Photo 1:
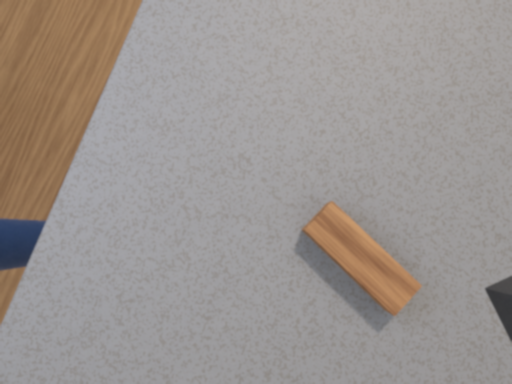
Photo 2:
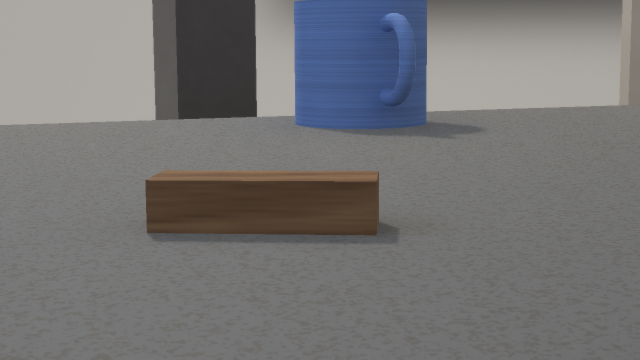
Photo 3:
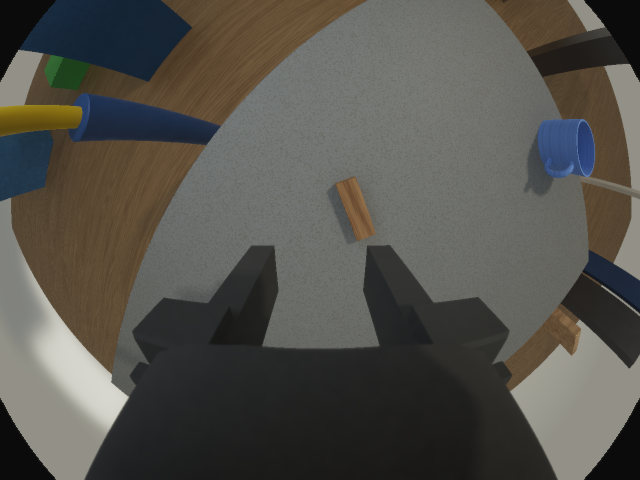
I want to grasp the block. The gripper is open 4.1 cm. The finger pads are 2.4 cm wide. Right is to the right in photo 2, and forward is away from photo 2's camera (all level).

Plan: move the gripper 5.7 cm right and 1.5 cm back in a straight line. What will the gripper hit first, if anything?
Nothing
